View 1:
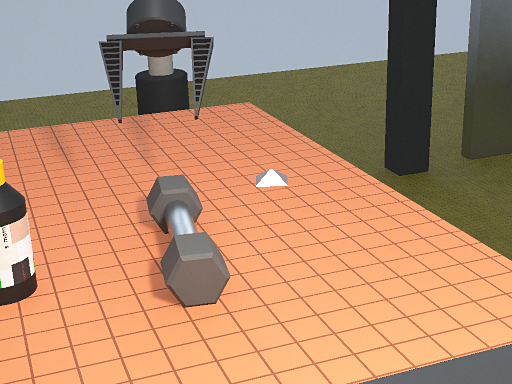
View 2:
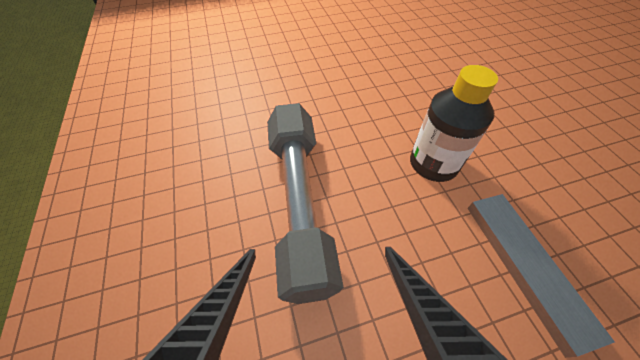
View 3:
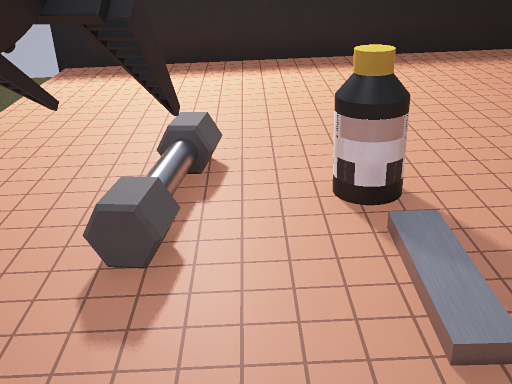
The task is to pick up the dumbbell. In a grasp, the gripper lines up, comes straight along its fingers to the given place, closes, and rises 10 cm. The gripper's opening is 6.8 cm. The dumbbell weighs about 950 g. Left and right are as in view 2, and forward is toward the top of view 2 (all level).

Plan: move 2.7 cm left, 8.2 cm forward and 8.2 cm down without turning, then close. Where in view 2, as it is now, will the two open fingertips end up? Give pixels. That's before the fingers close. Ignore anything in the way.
[254, 199] and [328, 198]

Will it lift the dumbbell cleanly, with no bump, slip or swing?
Yes
